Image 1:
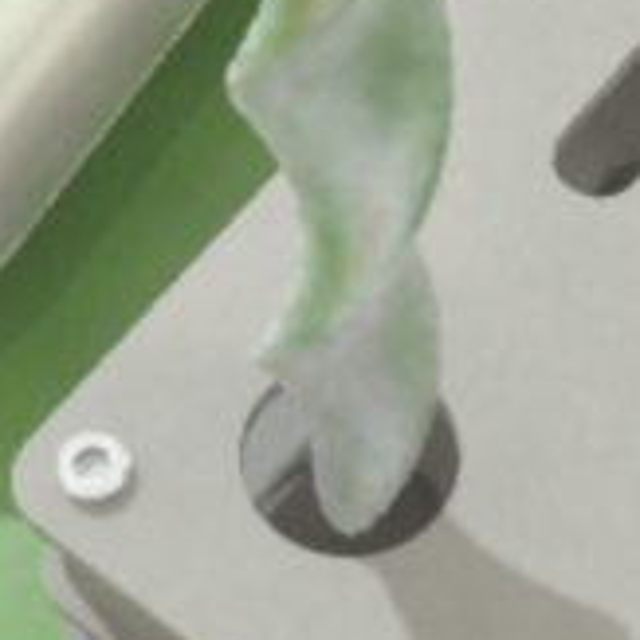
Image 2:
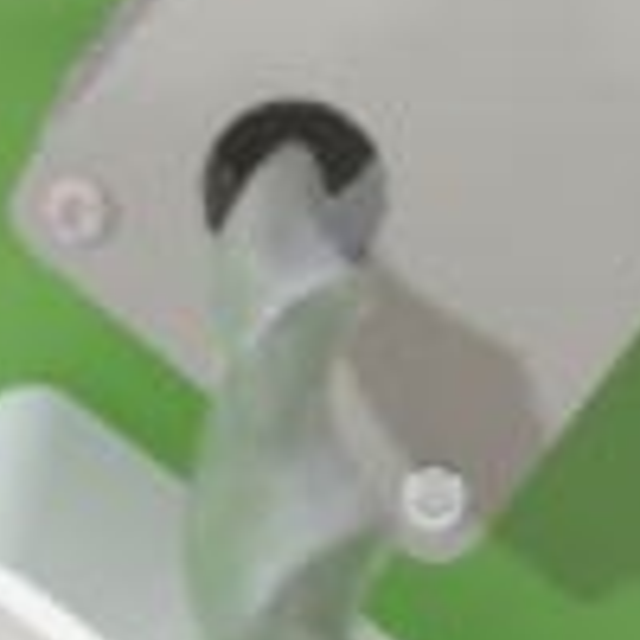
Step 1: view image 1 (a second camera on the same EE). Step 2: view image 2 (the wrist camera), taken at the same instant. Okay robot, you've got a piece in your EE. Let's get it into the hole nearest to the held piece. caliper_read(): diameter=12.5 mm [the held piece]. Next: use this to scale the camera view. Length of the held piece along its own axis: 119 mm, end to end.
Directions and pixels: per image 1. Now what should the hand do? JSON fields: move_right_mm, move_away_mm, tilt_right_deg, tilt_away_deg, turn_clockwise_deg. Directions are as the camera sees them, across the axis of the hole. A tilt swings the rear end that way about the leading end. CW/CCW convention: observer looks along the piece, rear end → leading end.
{"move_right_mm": 0.0, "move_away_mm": 1.1, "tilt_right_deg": 0, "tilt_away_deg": 0, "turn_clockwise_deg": 0}
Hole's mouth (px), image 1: (350, 452)
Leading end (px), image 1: (350, 454)
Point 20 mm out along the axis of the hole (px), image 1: (345, 321)
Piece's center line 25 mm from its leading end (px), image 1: (345, 283)
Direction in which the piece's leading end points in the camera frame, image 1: [0.00, 0.57, 0.82]
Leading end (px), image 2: (294, 215)
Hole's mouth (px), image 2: (293, 193)
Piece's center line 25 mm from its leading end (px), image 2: (293, 351)
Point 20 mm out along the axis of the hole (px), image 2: (292, 293)
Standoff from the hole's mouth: 2.1 mm
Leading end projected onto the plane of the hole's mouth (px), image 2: (294, 205)
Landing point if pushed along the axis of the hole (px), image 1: (351, 466)
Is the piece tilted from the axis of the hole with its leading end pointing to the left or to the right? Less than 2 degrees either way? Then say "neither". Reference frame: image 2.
neither
